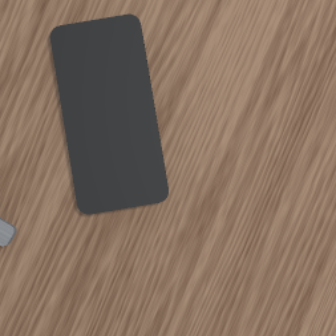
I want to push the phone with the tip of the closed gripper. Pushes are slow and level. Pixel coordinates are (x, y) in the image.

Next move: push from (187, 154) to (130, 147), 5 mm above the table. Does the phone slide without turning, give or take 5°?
No.
